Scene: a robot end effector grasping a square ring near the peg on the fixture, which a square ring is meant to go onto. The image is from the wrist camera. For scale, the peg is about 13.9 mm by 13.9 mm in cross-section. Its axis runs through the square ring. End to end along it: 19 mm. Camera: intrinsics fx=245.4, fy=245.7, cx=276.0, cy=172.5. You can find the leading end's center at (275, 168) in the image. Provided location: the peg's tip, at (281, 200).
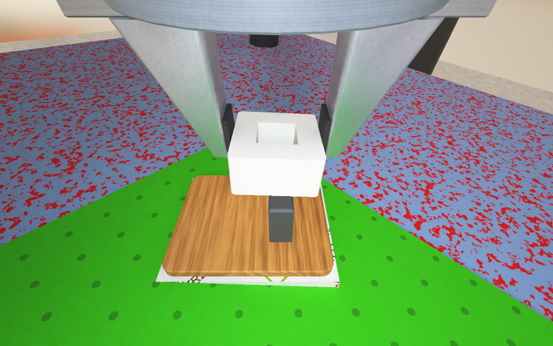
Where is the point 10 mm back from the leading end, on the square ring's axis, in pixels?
(276, 150)

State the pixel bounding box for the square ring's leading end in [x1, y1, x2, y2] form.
[230, 145, 318, 197]

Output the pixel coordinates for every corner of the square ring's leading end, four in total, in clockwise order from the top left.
(240, 145), (309, 147), (318, 197), (230, 194)

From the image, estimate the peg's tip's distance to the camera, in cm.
13.6 cm

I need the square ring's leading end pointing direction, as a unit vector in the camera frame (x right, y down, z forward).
[-0.05, 0.76, 0.64]

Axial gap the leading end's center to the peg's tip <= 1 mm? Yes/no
no

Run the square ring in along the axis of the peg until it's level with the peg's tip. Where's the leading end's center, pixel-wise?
(275, 206)

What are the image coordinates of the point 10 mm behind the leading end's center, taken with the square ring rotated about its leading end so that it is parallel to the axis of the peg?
(275, 151)

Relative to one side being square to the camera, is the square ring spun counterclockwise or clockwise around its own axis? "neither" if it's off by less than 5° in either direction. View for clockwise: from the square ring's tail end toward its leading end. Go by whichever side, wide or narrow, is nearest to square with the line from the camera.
neither

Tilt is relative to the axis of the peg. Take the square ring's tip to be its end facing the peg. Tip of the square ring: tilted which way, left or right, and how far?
3° to the left

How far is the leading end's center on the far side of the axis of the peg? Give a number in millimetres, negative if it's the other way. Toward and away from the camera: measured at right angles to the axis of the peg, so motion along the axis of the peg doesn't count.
-4

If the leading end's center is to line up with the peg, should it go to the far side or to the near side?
far side
